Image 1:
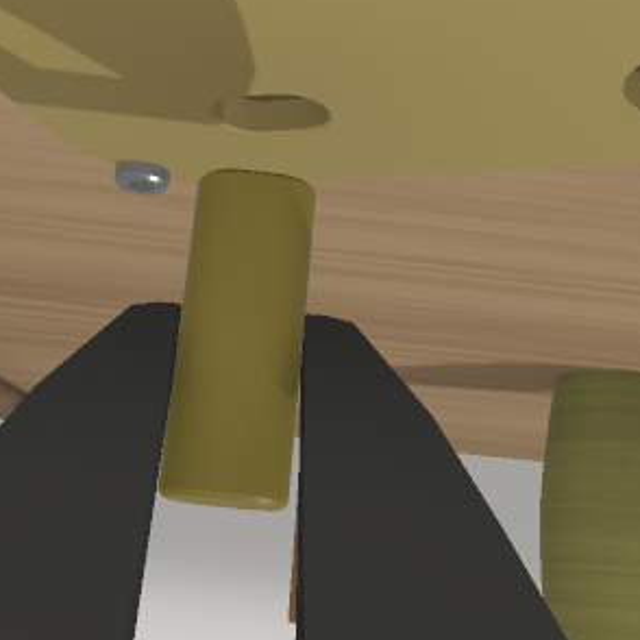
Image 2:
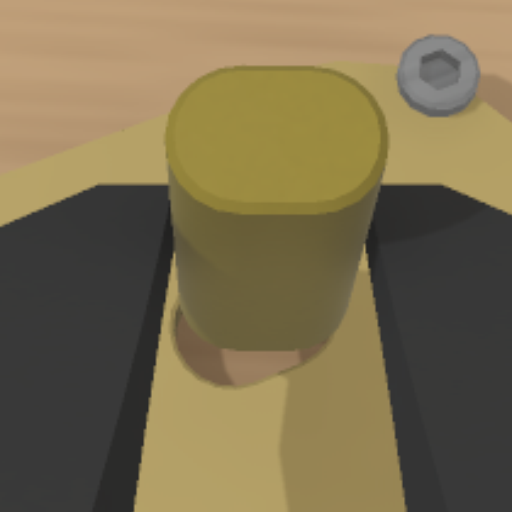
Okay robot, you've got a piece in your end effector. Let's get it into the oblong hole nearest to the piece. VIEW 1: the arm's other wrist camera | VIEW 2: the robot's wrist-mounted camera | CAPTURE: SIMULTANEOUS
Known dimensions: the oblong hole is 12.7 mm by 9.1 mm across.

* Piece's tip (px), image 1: [257, 185]
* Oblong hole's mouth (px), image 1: [270, 115]
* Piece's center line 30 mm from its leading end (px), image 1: [225, 479]
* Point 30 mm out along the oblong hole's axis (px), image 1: [243, 395]
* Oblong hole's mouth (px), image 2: [255, 316]
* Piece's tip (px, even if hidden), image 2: [263, 292]
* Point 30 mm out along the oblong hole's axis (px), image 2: [257, 181]
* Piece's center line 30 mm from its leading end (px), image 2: [276, 148]
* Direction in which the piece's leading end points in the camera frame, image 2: [-0.03, 0.43, 0.90]
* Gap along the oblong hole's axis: 8.2 mm
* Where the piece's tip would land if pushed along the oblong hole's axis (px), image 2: [262, 323]
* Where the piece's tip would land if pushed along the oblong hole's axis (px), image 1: [264, 113]
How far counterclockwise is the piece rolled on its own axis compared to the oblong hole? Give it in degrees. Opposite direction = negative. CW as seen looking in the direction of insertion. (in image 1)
-22.2
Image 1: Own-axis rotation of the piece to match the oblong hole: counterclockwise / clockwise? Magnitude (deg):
Counterclockwise, 22.2 degrees
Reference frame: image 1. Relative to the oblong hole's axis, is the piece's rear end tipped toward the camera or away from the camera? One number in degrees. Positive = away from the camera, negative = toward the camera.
-1.1
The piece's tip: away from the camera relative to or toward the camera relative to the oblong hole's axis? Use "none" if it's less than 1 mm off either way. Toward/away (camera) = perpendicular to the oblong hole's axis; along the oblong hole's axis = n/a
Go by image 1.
none
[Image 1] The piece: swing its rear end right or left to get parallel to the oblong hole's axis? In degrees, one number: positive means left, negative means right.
-0.8
